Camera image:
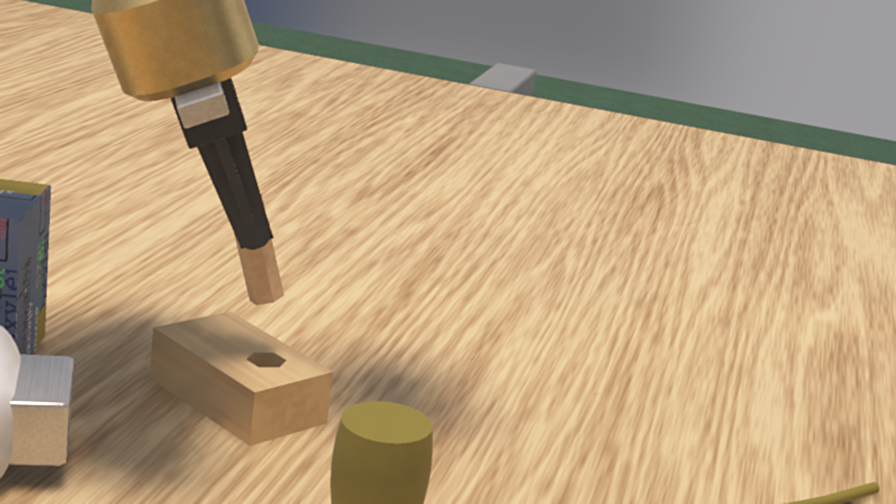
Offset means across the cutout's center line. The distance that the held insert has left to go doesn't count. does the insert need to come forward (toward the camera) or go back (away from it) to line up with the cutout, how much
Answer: forward, 7.1 mm
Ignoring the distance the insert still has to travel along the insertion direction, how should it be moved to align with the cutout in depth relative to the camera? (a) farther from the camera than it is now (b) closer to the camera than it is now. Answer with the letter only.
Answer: b
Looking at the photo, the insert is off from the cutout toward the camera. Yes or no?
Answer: No
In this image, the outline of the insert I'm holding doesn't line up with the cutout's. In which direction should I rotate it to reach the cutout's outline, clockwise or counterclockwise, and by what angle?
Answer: Counterclockwise, 14°.
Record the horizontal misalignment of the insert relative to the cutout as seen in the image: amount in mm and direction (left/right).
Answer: 1.7 mm left
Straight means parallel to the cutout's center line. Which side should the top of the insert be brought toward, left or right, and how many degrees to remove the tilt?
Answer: Right, 17°
